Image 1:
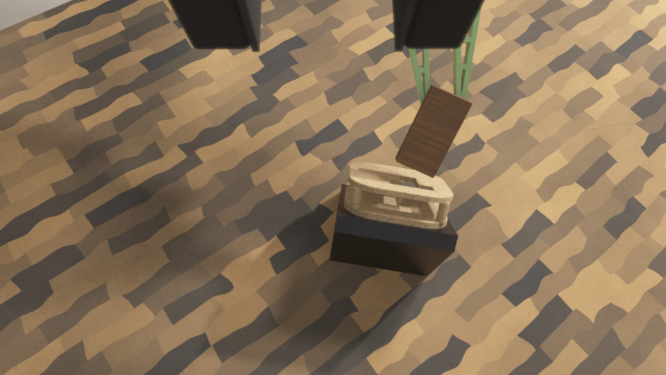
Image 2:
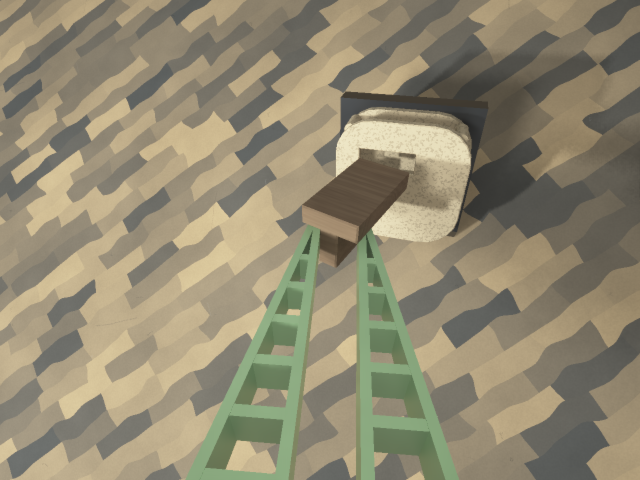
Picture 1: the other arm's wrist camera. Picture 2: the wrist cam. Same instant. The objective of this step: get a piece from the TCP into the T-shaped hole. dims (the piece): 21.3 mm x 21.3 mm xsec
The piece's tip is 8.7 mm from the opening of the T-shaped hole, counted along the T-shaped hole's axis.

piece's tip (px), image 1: (412, 165)
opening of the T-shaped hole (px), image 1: (409, 181)
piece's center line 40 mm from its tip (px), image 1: (448, 95)
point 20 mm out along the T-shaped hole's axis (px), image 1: (417, 144)
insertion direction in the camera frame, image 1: [-0.15, 0.95, 0.27]
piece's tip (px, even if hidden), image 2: (381, 187)
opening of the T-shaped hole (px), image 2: (384, 176)
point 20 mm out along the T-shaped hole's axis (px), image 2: (375, 201)
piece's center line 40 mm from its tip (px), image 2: (329, 239)
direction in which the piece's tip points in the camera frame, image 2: [0.54, -0.53, 0.66]
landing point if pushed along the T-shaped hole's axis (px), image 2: (385, 177)
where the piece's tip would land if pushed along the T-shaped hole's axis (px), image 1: (409, 181)
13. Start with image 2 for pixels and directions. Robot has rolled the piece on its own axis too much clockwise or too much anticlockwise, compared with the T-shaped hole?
clockwise
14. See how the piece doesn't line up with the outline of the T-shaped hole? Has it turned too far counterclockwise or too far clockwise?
clockwise
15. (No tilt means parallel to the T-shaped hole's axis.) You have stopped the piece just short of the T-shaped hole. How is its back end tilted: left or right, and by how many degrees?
Left, 14°
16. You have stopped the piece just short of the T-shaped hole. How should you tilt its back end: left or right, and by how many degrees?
Right, 14°
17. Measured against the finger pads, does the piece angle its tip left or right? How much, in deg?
right, 28°
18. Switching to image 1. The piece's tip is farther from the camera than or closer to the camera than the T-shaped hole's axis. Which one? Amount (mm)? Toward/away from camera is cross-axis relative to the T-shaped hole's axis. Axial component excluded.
farther, 0.4 mm
